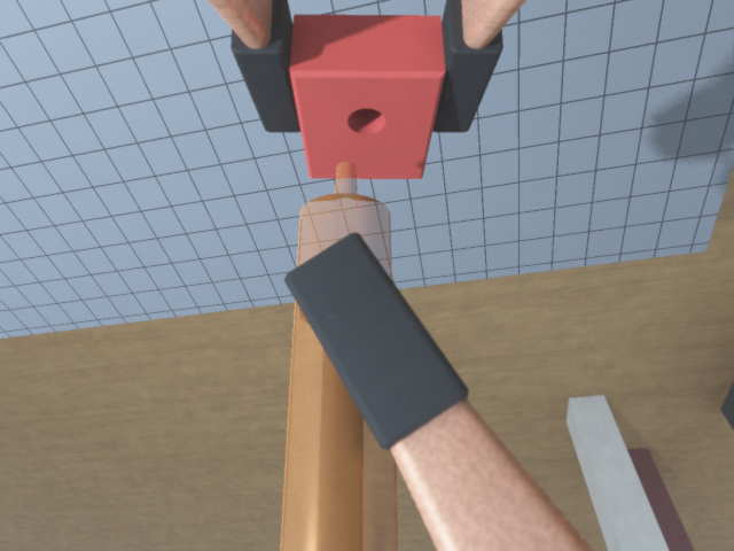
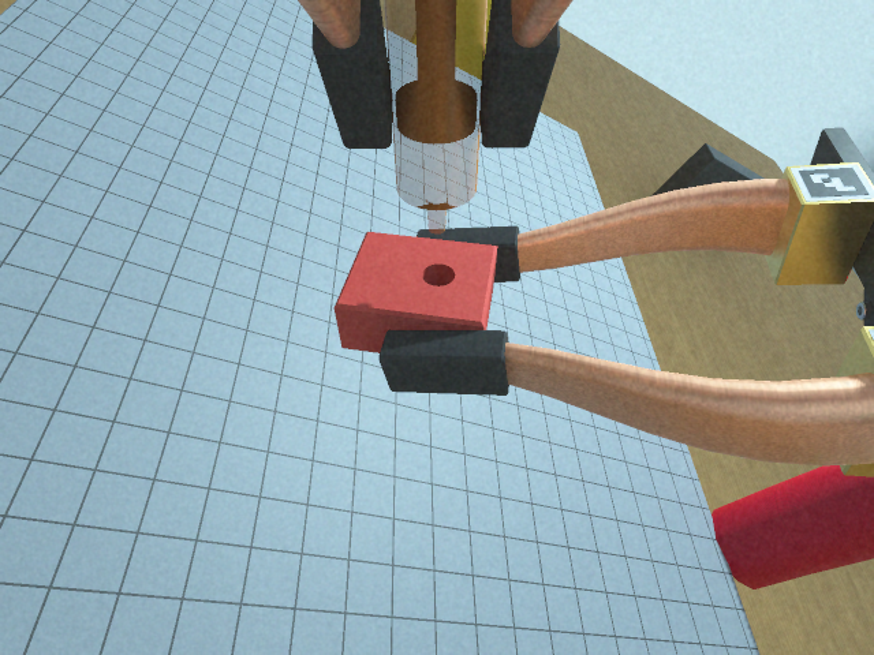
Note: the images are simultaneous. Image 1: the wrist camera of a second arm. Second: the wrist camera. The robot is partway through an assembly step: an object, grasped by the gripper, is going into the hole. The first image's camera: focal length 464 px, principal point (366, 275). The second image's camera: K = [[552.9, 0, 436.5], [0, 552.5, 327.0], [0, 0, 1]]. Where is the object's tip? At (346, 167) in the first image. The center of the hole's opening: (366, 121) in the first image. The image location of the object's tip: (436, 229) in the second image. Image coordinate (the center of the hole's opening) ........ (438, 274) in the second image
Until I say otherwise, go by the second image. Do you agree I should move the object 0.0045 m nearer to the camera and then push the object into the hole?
Yes. It's already straight, so go ahead.
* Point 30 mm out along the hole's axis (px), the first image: (366, 244)
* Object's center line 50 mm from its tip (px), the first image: (342, 408)
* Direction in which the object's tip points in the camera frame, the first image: [0.00, -0.93, 0.37]
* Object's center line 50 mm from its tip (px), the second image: (435, 4)
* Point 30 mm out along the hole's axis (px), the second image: (438, 171)
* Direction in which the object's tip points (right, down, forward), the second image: [0.00, 0.68, 0.74]
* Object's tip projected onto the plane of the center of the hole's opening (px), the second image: (437, 263)
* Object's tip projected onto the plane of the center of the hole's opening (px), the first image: (347, 125)
